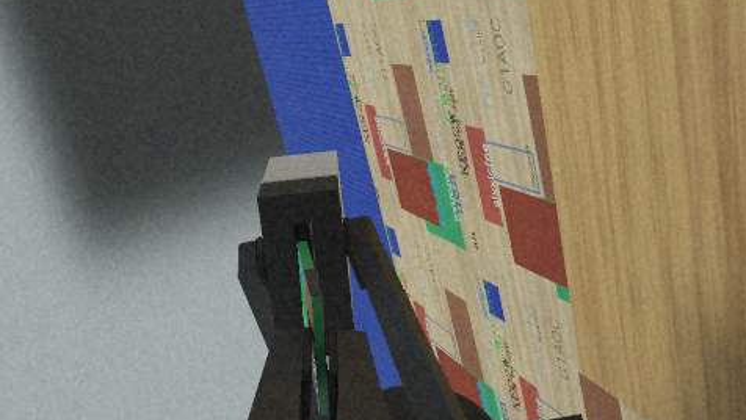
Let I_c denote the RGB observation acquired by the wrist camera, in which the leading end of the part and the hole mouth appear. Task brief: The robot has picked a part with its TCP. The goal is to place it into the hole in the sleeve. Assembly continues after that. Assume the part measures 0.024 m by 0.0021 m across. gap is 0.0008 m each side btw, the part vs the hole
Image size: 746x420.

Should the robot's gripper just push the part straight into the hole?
No. Swing the part's rear end 6.2 deg to the left, pivoting on its leading end. Twist it 2.1 deg anticlockwise, as seen from its rear end. Then push it straight in.

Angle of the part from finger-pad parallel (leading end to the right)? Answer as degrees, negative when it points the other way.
-6.0

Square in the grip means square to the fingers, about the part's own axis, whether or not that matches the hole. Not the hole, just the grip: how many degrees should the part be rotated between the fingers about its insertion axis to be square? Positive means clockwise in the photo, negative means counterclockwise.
5.1°

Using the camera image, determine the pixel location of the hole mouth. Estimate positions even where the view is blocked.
x=307, y=277

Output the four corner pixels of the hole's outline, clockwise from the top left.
x=293, y=225, x=309, y=223, x=322, y=327, x=306, y=329

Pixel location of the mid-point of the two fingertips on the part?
x=320, y=351

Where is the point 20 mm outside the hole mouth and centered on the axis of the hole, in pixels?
x=305, y=310

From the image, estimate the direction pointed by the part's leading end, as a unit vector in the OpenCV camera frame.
[-0.10, -0.28, 0.95]

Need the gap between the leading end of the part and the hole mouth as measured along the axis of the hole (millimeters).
11.6 mm

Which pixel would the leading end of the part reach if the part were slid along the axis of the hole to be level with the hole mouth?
x=307, y=275

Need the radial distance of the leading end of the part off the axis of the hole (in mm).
0.5 mm
